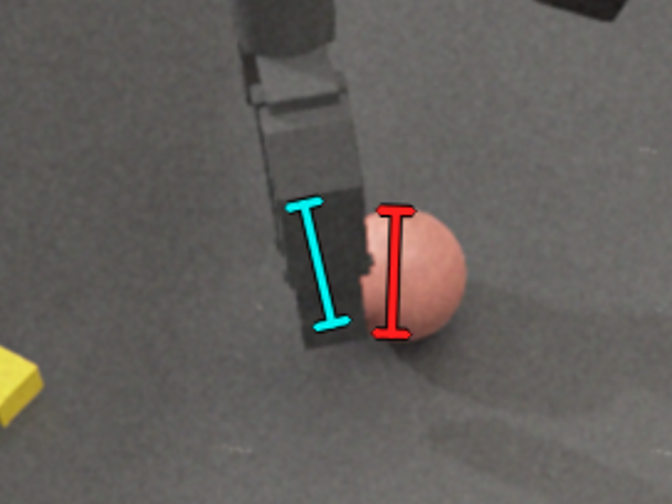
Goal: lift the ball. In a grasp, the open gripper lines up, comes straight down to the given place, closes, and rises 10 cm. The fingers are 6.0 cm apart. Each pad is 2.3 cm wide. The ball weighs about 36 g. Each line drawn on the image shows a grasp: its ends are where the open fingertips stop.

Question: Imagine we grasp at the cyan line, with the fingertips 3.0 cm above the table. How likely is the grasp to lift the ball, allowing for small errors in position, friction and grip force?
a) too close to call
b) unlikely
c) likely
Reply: b
